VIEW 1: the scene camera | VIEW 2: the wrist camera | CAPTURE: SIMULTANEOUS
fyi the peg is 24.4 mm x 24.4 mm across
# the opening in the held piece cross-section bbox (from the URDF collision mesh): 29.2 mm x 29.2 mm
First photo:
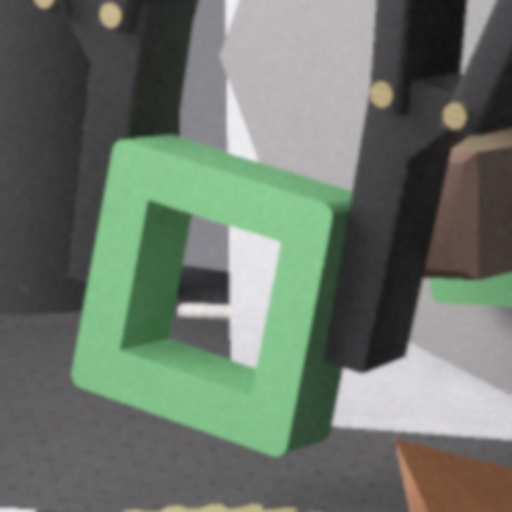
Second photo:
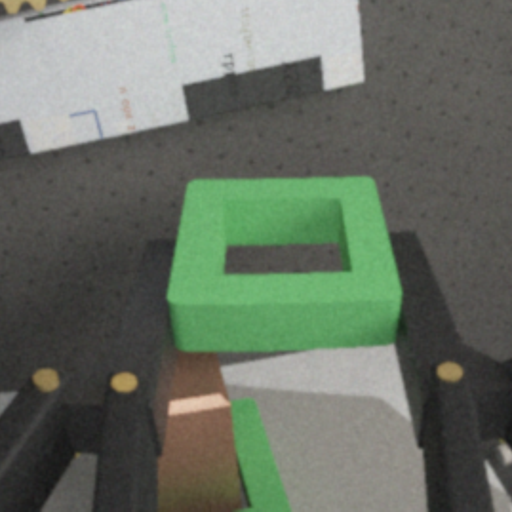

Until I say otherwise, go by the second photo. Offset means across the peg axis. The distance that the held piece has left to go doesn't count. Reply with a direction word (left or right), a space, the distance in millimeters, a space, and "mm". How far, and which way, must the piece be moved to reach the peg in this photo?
left 29 mm
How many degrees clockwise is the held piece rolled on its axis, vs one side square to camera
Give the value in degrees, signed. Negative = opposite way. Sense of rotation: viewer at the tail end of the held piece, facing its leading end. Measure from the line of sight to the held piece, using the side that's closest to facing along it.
-1
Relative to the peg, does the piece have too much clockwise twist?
Yes.
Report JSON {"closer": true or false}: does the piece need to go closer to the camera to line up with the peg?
{"closer": true}
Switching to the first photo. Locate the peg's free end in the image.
[415, 215]
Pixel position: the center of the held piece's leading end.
[246, 286]
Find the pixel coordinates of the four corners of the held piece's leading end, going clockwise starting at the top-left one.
[164, 132], [378, 198], [329, 444], [120, 370]
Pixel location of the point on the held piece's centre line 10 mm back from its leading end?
[213, 294]
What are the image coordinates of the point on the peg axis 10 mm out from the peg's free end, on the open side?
[386, 220]
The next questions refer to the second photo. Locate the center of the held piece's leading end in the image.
[283, 280]
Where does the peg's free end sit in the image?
[166, 368]
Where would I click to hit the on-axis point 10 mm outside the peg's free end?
[161, 338]
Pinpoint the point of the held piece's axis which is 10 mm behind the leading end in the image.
[282, 248]
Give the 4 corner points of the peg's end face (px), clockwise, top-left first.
[119, 343], [203, 332], [219, 394], [126, 407]
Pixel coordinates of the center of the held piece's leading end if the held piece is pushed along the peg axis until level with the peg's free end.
[283, 308]
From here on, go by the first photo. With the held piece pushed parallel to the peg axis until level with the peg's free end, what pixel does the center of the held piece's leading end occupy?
[275, 280]
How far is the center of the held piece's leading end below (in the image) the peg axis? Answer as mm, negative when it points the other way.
7
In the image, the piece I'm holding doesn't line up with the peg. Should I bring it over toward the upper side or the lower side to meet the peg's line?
upper
